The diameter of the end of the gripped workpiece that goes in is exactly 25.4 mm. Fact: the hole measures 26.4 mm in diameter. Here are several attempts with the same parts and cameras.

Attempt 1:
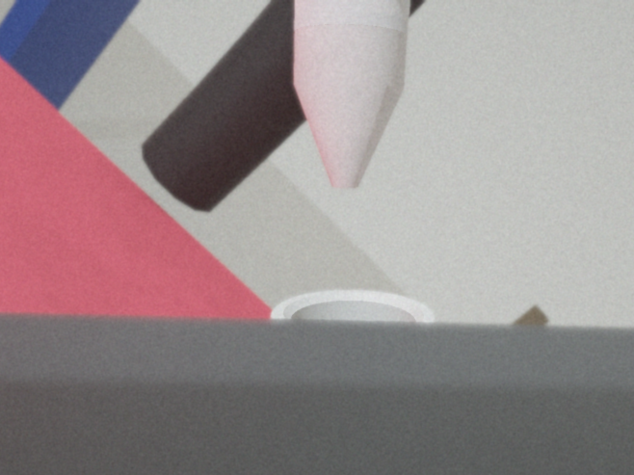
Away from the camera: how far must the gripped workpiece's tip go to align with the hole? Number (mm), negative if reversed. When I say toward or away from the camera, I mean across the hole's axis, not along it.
-24.7
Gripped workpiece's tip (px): (344, 187)
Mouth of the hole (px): (353, 312)
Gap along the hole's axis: 23.3 mm

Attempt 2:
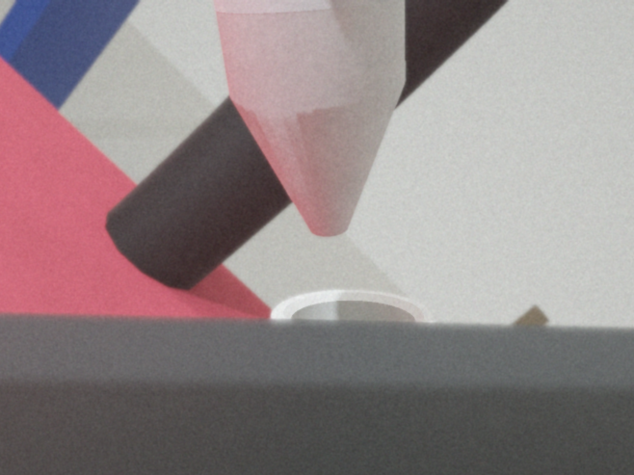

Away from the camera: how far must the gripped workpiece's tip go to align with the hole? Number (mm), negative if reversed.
20.1
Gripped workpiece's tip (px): (329, 228)
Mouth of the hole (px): (353, 312)
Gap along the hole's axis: 21.3 mm

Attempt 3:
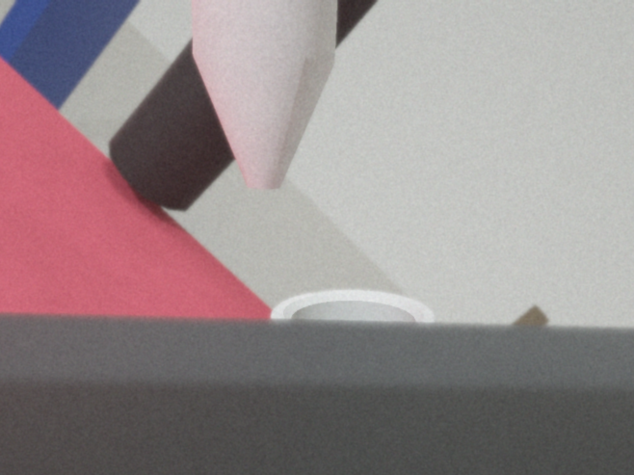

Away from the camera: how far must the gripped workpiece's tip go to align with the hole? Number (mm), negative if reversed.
1.6
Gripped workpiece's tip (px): (263, 187)
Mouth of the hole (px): (353, 312)
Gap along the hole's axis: 26.0 mm

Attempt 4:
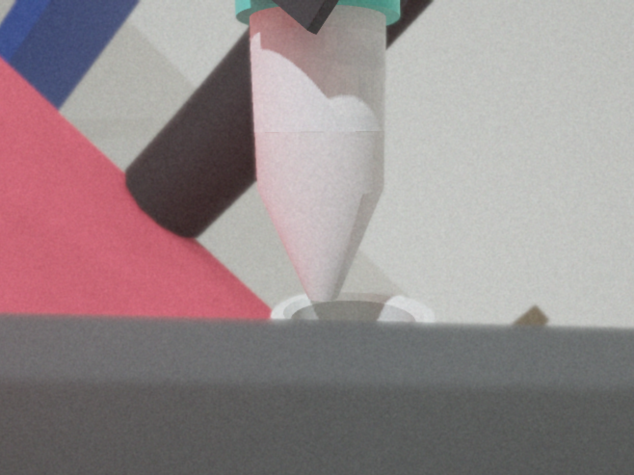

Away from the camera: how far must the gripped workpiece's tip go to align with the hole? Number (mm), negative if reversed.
-2.0
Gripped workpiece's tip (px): (323, 297)
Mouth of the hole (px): (353, 312)
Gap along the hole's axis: 2.6 mm

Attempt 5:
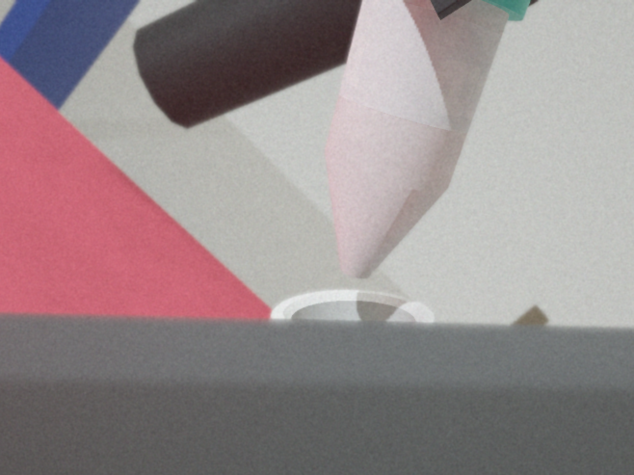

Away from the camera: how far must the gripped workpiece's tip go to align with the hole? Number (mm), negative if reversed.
-3.6
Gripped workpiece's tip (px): (355, 272)
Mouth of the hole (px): (353, 312)
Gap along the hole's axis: 7.7 mm

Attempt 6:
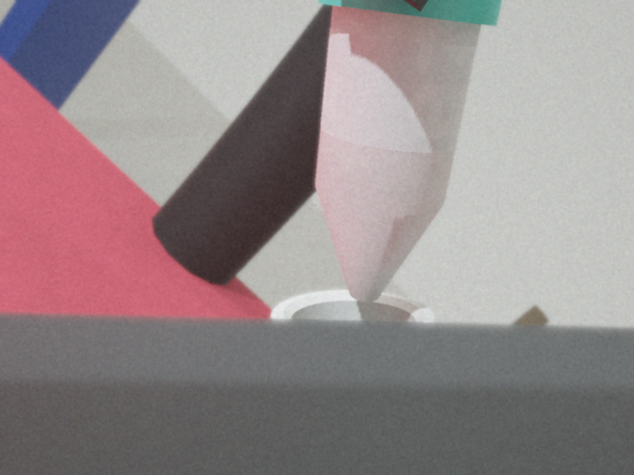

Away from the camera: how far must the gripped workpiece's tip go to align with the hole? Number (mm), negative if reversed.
-2.7
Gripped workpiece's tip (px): (364, 294)
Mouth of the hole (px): (353, 312)
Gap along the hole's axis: 3.1 mm

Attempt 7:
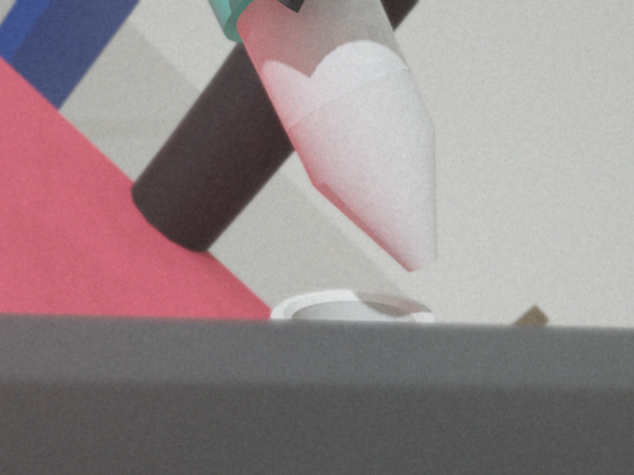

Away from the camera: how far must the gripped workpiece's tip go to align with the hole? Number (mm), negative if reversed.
3.7
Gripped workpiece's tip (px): (422, 264)
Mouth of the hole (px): (353, 312)
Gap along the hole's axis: 11.6 mm
